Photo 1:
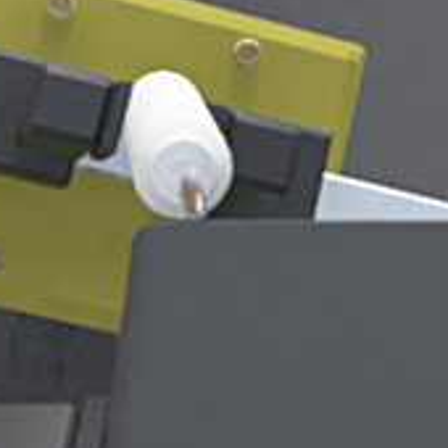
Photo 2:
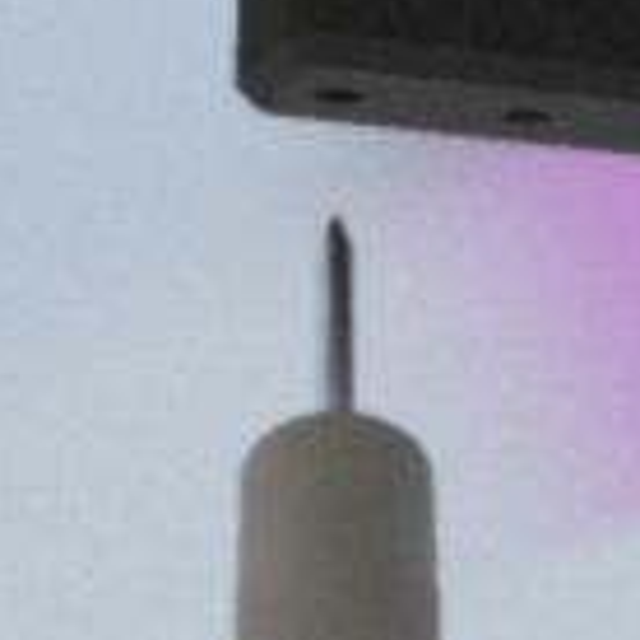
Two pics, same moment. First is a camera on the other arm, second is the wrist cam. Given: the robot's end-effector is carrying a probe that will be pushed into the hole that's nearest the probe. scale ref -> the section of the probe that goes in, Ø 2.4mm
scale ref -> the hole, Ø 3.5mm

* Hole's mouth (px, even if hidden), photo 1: (198, 268)
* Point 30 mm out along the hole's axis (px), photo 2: (325, 560)
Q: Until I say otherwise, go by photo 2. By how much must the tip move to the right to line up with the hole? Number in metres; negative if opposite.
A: 0.000
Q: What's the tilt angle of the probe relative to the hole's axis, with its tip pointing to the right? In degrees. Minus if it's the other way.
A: -1
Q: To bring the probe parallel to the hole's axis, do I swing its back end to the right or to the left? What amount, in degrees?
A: Left, 1°
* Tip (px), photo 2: (335, 213)
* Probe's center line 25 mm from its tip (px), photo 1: (182, 167)
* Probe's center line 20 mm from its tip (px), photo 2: (336, 432)
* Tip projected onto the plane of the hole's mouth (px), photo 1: (192, 283)
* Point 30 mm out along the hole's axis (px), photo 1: (218, 46)
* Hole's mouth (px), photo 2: (338, 95)
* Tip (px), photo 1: (199, 214)
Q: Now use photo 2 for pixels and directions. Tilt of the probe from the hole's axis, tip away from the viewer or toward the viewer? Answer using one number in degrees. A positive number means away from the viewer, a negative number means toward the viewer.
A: 38
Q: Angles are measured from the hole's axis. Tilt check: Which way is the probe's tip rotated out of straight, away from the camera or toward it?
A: The tip is rotated 38° away from the camera.
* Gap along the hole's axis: 0.008 m
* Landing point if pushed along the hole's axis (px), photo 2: (339, 86)
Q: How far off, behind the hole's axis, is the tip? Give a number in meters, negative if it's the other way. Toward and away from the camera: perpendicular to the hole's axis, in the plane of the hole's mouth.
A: -0.002
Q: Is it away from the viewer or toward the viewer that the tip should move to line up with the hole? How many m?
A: Away, 0.002 m
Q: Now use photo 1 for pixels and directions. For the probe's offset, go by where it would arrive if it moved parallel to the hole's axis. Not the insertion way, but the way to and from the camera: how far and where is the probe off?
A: 2 mm too far from the camera
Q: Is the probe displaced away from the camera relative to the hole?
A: Yes
